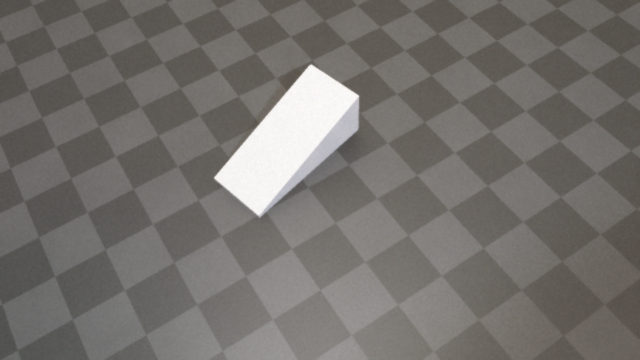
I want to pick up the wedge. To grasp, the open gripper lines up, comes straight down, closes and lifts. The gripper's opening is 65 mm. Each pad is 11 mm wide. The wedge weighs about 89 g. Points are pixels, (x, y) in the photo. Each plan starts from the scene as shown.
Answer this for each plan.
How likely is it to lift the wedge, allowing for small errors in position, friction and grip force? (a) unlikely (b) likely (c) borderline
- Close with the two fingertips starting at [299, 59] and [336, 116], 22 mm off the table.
a
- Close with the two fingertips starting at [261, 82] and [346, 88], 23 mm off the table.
a
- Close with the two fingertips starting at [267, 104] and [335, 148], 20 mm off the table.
b
